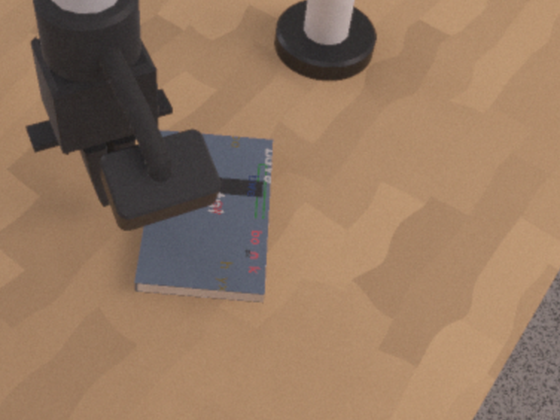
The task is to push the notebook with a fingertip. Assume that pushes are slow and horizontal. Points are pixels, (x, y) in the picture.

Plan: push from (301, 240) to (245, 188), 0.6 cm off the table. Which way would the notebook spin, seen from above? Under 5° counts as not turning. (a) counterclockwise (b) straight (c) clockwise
a
